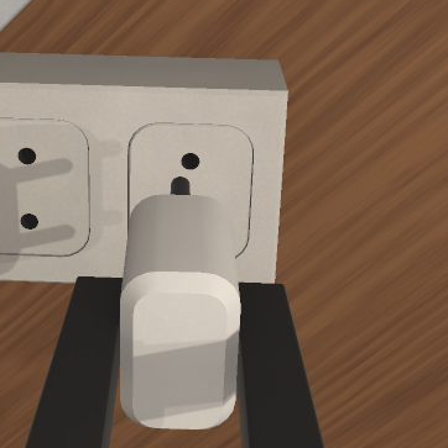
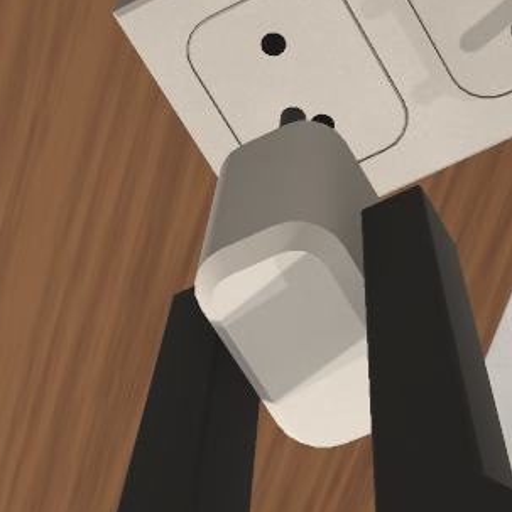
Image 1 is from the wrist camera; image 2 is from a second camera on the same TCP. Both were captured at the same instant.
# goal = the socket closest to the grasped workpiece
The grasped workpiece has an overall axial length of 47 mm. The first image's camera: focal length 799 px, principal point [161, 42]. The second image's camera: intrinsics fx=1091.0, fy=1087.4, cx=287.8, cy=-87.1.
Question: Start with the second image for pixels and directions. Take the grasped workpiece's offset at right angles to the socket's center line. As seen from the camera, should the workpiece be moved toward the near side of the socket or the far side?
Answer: near
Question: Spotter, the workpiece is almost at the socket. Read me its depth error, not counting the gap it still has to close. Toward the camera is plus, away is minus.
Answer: -3.2 mm
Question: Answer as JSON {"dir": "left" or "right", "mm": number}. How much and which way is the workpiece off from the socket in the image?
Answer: {"dir": "right", "mm": 4.6}
